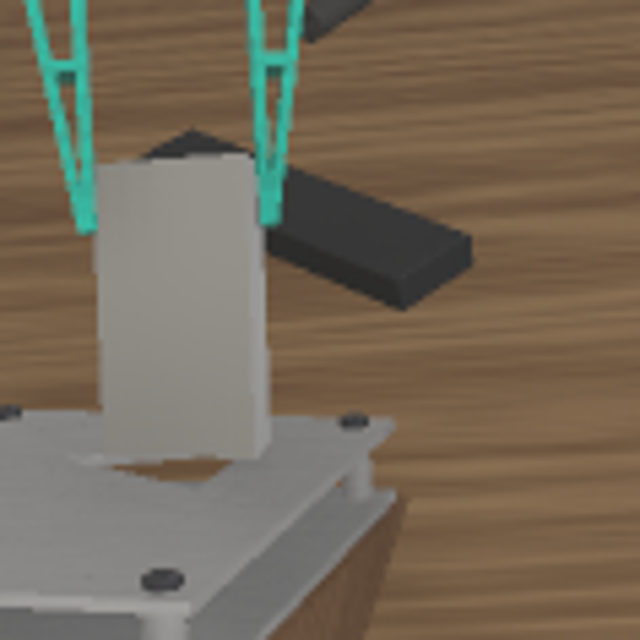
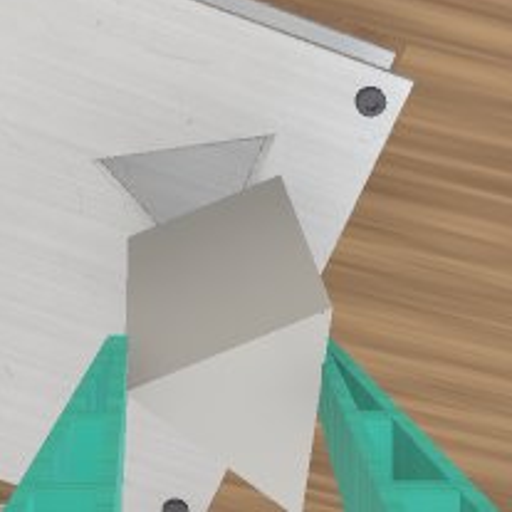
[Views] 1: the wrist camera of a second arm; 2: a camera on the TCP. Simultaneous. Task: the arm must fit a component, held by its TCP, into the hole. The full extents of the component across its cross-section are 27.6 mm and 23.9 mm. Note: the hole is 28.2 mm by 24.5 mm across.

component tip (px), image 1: (210, 452)
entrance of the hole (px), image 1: (175, 461)
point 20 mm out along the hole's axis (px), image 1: (168, 331)
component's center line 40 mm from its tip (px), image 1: (200, 180)
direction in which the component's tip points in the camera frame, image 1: [0.03, 1.00, 0.07]
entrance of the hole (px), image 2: (190, 195)
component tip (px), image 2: (222, 248)
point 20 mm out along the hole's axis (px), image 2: (195, 268)
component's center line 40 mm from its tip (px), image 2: (249, 393)
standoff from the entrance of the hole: 3 mm
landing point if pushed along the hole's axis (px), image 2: (221, 238)
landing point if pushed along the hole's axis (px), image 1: (211, 471)
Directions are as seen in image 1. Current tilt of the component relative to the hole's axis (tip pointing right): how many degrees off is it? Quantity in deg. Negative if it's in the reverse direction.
-1
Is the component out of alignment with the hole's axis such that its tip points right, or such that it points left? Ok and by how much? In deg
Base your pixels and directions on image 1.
left, 1°
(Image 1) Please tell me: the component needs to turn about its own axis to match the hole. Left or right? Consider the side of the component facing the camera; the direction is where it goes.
left
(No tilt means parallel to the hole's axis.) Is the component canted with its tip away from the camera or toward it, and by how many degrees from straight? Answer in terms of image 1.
Tip toward the camera, 8°
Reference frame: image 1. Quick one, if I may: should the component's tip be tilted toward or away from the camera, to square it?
Away
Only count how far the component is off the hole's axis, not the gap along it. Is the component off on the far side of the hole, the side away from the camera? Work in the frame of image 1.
No
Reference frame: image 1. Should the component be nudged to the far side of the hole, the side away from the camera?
Yes
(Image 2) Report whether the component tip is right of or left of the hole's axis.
right
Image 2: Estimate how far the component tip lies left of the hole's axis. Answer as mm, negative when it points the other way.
-4
